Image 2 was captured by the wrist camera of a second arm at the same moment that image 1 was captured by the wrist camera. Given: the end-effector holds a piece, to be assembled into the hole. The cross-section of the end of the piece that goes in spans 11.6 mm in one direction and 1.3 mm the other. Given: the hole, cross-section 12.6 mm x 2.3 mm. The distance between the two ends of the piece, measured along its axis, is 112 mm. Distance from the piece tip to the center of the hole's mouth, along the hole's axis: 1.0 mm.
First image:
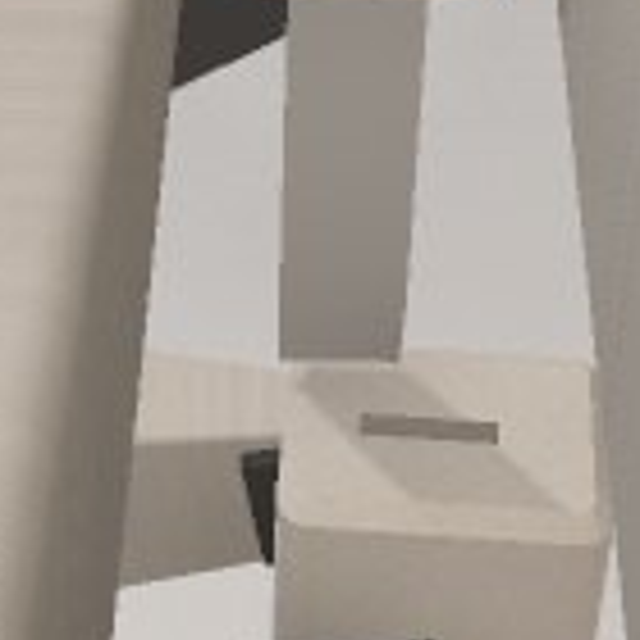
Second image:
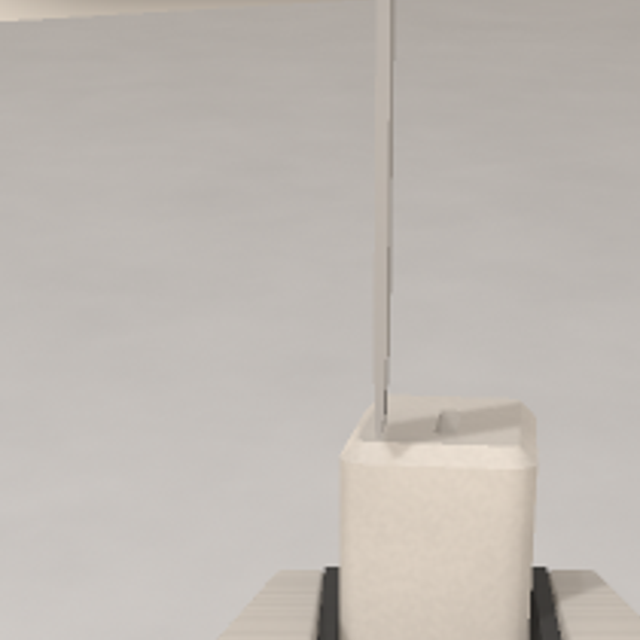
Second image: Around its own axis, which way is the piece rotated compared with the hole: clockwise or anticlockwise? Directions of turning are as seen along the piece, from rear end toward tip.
anticlockwise

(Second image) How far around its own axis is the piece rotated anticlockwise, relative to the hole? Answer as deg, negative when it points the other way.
+3

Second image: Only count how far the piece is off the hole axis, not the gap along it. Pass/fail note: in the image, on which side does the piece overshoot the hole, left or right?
Left

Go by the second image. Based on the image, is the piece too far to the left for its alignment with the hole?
Yes

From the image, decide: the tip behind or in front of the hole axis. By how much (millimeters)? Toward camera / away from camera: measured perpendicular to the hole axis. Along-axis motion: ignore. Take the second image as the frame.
8 mm in front

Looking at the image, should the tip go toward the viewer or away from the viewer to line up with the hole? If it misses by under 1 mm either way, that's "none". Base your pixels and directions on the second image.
away
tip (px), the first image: (339, 358)
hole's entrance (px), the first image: (429, 428)
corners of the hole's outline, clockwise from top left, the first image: (360, 413), (499, 422), (499, 444), (359, 434)
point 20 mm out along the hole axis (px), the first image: (442, 271)
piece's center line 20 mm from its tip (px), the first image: (347, 202)
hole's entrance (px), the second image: (448, 421)
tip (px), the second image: (381, 427)
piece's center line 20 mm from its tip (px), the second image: (383, 221)
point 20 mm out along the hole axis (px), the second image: (453, 227)
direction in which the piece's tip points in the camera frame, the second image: [-0.02, 0.93, 0.36]
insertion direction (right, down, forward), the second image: [-0.02, 0.93, 0.36]
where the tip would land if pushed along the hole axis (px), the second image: (381, 436)
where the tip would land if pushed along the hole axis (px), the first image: (339, 365)
